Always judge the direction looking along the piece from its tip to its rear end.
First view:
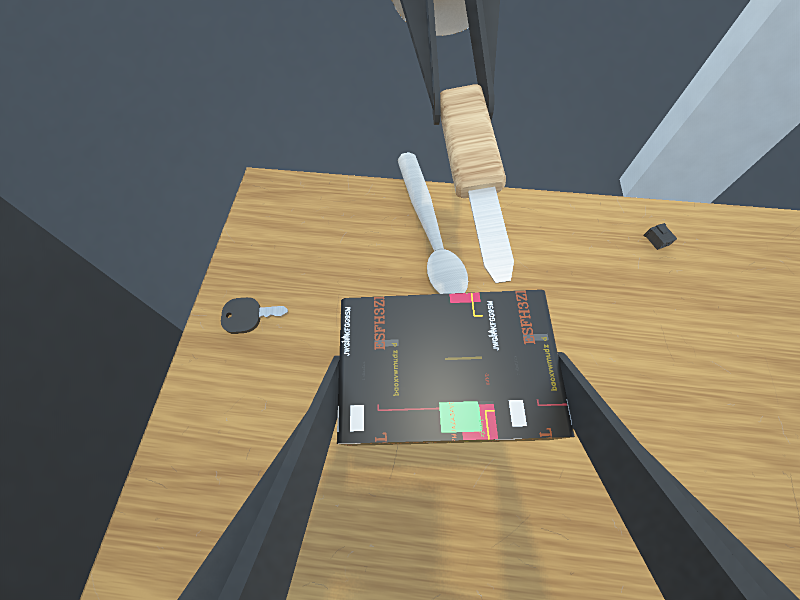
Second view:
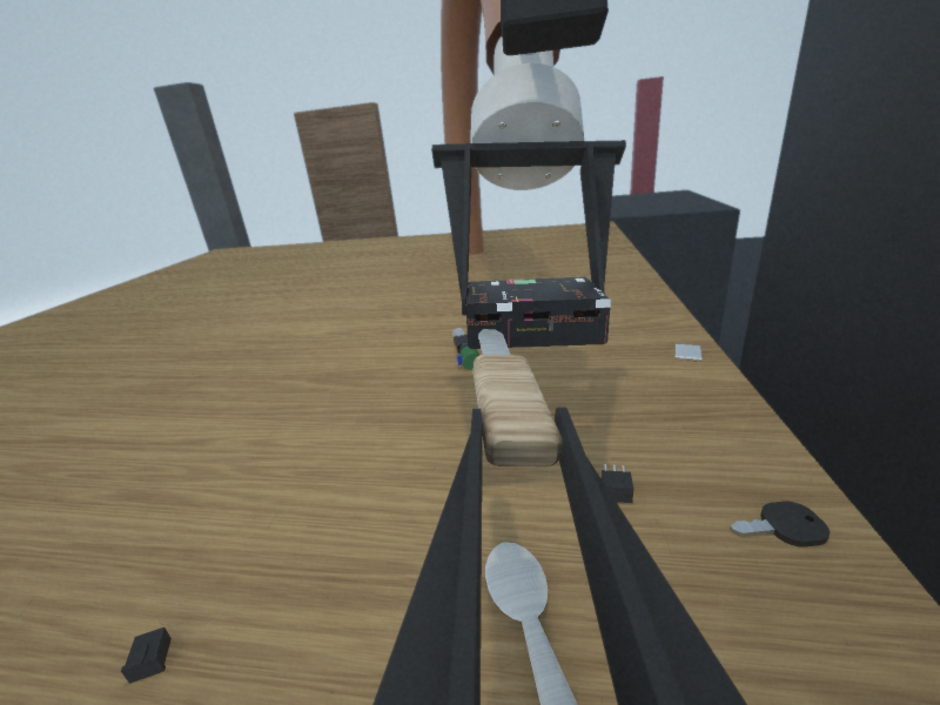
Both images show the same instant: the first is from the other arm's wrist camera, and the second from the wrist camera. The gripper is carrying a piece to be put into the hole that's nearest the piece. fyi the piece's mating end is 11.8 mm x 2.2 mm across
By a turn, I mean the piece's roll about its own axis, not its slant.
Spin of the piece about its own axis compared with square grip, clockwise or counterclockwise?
counterclockwise
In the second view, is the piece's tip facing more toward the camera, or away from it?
away
